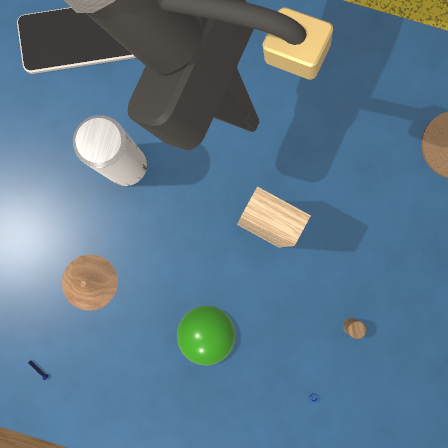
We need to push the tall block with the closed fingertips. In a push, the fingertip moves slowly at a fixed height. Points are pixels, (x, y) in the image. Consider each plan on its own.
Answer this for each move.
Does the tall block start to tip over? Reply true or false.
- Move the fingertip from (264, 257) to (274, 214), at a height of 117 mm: true
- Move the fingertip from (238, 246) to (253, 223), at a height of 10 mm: false
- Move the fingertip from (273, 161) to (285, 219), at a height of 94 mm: true
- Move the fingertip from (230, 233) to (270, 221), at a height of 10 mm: false
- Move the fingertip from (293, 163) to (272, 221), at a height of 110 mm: true
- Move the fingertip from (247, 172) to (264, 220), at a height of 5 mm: false
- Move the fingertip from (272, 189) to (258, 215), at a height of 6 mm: false
